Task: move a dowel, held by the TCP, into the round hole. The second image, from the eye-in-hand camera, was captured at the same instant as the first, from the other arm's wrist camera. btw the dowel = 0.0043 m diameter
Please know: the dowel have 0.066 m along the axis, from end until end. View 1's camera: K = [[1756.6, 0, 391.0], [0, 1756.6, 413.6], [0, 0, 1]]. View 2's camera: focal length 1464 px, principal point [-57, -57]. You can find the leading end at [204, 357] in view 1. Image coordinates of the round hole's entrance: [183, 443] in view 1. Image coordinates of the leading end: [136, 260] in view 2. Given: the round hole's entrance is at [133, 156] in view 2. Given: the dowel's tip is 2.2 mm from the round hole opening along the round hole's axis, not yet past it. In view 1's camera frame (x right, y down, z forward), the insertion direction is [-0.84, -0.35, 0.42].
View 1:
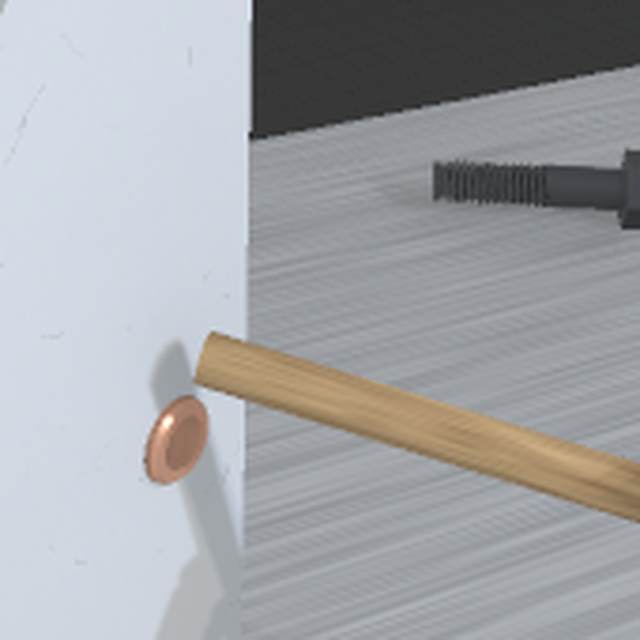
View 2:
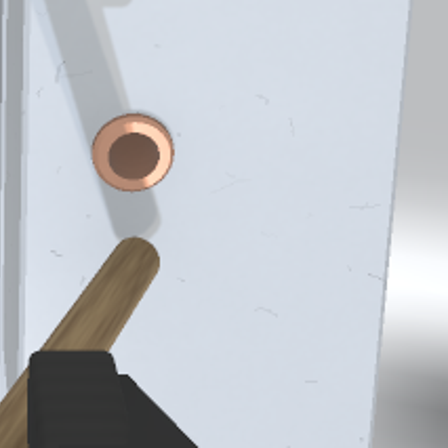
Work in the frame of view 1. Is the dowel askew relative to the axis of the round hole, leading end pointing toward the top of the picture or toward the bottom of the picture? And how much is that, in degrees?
down, 6°
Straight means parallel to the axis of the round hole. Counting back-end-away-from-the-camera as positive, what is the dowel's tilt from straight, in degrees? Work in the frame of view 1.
21 degrees
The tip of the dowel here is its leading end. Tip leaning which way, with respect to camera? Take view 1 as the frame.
Toward the camera.
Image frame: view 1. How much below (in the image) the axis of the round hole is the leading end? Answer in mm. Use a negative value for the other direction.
-6.7
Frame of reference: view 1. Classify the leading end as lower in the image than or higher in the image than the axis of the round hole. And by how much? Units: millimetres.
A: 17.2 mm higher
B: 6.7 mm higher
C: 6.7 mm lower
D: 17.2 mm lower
B
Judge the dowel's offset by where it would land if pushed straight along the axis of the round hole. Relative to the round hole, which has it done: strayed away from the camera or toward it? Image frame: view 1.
toward
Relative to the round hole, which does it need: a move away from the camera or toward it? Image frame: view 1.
away
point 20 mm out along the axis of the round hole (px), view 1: [395, 539]
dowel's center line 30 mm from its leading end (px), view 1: [583, 475]
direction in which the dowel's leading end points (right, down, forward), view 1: [-0.95, -0.30, 0.06]
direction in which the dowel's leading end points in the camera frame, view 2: [0.34, -0.11, 0.94]
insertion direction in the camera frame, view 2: [-0.01, -0.27, 0.96]
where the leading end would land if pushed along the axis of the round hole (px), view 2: [133, 248]
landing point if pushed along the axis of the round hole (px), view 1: [181, 348]
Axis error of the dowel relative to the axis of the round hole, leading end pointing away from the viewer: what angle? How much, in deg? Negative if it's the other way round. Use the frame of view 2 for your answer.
15
